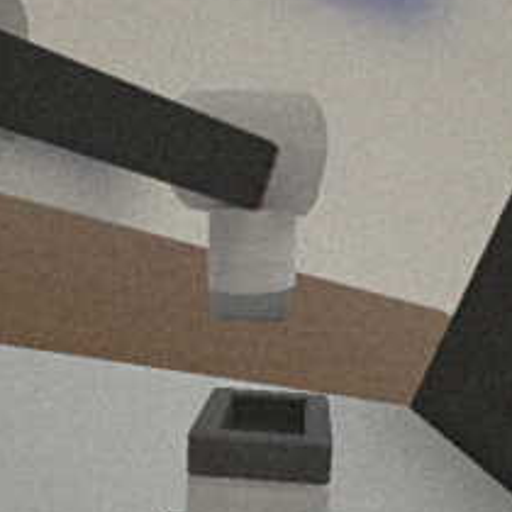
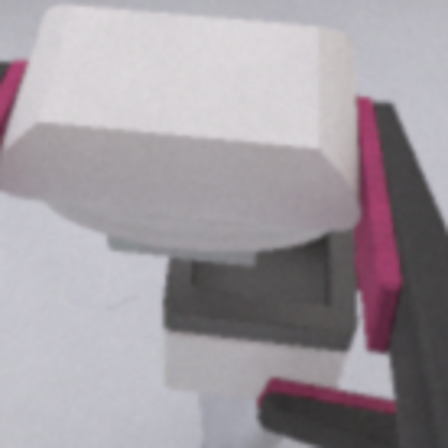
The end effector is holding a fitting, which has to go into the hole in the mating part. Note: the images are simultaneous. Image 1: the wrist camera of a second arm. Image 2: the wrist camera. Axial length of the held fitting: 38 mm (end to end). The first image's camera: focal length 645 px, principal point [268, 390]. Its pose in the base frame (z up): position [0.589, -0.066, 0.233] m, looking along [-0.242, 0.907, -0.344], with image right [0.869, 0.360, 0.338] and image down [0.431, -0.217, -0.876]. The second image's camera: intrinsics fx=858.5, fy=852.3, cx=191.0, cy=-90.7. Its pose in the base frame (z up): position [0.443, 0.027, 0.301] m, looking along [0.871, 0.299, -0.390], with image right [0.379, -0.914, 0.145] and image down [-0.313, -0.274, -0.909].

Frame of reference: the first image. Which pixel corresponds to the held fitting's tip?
[252, 313]
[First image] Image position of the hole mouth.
[265, 411]
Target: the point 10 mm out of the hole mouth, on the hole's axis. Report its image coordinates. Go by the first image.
[268, 360]
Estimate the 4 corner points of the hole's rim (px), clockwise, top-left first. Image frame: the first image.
[233, 393], [305, 398], [304, 434], [218, 428]
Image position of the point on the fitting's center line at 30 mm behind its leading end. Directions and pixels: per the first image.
[255, 157]
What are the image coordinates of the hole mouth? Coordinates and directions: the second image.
[262, 253]
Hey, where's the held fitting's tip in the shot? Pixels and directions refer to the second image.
[186, 218]
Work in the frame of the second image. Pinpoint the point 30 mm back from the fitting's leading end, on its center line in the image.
[185, 109]
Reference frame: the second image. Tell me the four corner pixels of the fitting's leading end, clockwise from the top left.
[127, 174], [255, 187], [250, 266], [112, 251]
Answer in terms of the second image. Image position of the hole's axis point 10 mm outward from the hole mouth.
[267, 224]
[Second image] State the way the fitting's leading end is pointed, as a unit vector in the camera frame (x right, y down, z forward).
[0.00, 0.75, 0.66]
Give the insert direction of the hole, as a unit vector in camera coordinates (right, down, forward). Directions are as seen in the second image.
[-0.02, 0.77, 0.64]
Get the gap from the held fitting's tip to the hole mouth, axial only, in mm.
16.6 mm
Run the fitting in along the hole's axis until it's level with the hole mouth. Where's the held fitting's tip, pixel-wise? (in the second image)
[184, 269]
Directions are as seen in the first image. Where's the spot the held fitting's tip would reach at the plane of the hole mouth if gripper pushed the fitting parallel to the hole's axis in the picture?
[248, 392]
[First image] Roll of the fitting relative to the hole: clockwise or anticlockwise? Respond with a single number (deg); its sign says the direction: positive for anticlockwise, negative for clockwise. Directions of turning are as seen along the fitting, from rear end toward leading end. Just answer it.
0
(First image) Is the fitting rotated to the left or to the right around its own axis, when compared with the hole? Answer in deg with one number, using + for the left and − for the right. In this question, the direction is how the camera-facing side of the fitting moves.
0
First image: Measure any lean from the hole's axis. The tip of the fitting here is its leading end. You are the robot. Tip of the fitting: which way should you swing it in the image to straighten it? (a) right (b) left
b
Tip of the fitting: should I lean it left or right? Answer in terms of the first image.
Left.
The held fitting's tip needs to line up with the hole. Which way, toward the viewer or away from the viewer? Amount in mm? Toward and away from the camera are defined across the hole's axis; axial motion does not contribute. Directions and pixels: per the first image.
toward, 13.7 mm
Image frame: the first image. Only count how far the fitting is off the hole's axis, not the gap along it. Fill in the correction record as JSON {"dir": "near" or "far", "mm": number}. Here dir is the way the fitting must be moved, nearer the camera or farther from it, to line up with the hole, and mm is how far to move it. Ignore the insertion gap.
{"dir": "near", "mm": 13.7}
